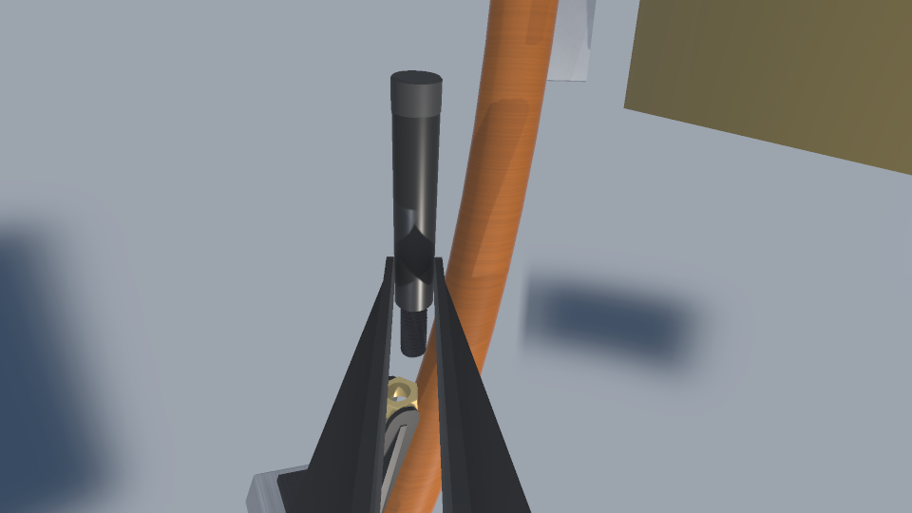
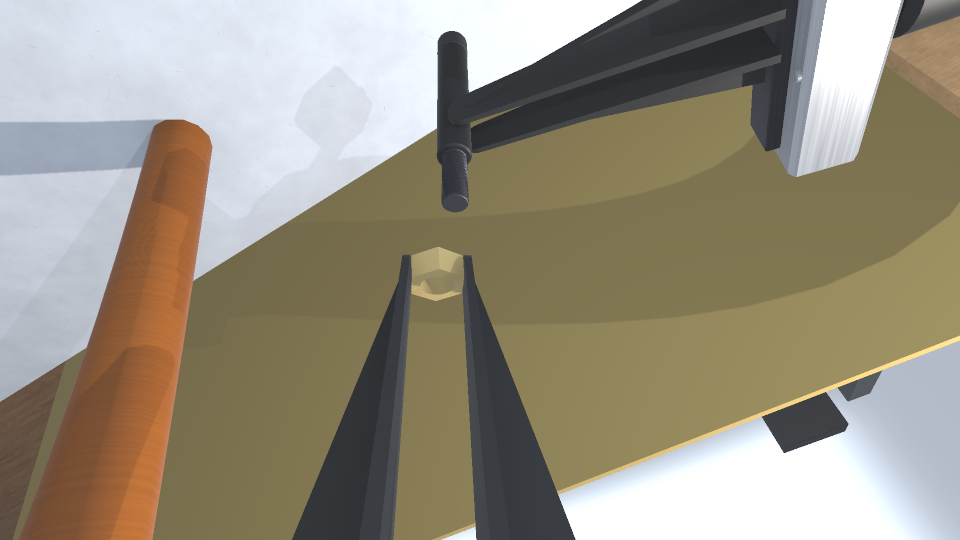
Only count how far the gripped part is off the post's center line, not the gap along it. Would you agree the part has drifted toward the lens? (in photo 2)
Yes
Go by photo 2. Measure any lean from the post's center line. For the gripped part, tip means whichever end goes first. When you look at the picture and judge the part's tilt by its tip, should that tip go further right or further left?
The tip should go further right.
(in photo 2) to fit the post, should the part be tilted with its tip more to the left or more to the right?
right
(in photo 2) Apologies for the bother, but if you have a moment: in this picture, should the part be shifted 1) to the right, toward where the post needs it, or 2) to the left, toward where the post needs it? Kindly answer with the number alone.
1
